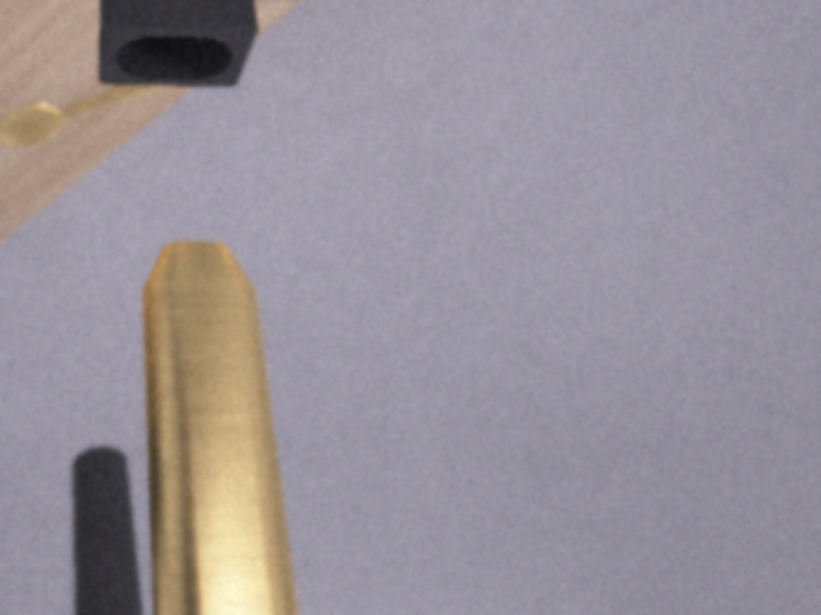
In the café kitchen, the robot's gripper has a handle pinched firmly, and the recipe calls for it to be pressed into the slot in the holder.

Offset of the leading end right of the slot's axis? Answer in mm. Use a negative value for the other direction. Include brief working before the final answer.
Leading end at (195, 248), slot at (174, 59)
Gap along the axis ≈ 21.0 mm
Pushed straight in, it lands at (182, 60)
Its miss has a component of 8.3 px right
Scale that way ≈ 9.14 px/mm
Offset = 8.3 / 9.14 = 0.9 mm
Final answer: 0.9
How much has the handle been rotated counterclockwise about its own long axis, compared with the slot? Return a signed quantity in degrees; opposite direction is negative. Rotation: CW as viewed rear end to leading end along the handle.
-5
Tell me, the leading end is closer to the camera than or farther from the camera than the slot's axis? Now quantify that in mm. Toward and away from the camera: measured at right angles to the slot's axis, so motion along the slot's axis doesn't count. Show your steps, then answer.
Leading end at (195, 248), slot at (174, 59)
Gap along the axis ≈ 21.0 mm
Pushed straight in, it lands at (182, 60)
Its miss has a component of 1.8 px farther from the camera
Scale that way ≈ 5.06 px/mm
Offset = 1.8 / 5.06 = 0.4 mm
Final answer: Farther, 0.4 mm
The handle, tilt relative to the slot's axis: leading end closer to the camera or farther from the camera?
Farther
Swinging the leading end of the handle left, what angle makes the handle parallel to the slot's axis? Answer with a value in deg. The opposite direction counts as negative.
-1
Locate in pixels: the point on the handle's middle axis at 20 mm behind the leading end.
(216, 503)
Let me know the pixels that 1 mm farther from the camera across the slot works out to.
5.1
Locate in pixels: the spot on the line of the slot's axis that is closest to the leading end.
(185, 247)
